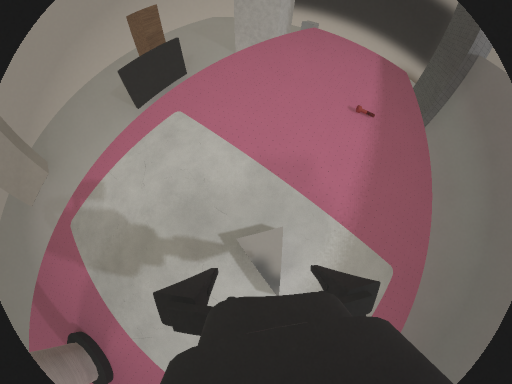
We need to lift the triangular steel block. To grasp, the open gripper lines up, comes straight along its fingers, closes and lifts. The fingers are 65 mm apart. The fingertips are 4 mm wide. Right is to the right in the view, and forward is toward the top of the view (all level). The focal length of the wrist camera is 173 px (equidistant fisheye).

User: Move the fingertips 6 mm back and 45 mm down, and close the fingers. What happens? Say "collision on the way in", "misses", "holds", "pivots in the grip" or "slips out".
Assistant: holds

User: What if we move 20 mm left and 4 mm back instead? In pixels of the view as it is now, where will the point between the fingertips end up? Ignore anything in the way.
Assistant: (236, 275)

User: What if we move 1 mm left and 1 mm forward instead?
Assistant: (263, 269)

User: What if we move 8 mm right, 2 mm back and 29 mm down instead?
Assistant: (271, 272)

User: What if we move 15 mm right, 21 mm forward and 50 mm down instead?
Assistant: (276, 247)

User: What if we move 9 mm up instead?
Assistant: (266, 271)

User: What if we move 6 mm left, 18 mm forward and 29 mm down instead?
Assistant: (255, 249)

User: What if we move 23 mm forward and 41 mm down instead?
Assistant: (261, 244)
